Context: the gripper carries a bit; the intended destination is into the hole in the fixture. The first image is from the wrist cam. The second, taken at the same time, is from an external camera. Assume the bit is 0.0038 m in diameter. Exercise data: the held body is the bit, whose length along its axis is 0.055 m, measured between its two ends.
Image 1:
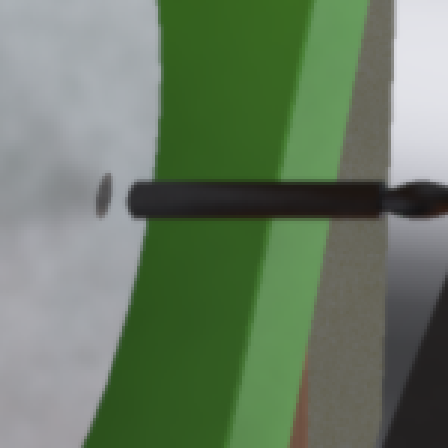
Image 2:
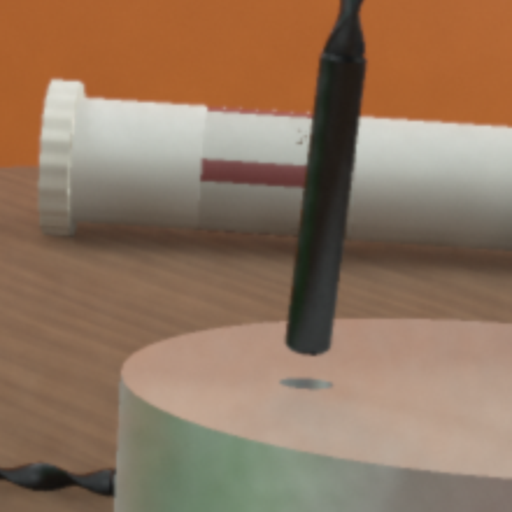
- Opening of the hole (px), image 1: [104, 195]
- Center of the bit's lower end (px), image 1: [133, 200]
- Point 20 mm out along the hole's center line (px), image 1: [311, 219]
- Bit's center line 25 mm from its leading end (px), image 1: [391, 200]
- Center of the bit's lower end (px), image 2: [307, 349]
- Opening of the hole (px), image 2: [306, 383]
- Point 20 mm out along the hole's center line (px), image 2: [321, 138]
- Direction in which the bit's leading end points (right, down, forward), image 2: [-0.13, 0.95, 0.30]
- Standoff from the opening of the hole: 3 mm
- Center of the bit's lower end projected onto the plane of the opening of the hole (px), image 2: [304, 383]
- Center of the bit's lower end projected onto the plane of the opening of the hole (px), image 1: [104, 196]
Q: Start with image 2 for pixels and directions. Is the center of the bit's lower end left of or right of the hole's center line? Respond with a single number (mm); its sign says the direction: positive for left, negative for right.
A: 0
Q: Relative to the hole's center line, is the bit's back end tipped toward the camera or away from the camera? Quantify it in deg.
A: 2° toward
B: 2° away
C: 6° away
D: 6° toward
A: D
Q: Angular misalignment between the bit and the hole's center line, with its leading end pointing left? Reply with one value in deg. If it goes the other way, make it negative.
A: 3
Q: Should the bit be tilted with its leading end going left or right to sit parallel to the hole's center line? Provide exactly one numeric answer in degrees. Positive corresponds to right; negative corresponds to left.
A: 3
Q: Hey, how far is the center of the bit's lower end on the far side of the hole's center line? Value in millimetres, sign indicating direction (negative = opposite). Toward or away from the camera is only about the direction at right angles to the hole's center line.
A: 0
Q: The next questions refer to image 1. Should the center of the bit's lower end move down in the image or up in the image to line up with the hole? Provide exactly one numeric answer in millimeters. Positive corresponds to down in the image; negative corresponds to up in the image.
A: 0
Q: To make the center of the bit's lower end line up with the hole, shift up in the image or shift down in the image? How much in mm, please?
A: 0 mm
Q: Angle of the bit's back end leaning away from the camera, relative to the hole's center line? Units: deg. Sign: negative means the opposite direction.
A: -4
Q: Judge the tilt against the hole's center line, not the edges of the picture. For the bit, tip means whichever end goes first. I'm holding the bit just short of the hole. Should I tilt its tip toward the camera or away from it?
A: Toward the camera.
